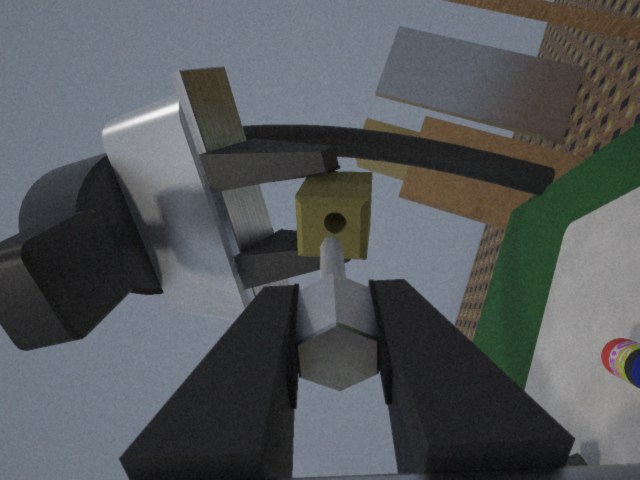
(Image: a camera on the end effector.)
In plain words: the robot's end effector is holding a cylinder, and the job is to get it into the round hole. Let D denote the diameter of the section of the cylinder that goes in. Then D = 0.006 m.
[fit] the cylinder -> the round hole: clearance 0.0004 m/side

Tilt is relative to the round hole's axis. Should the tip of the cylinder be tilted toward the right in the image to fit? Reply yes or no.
yes

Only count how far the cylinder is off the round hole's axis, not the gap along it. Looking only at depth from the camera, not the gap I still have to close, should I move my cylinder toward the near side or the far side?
Toward the near side.
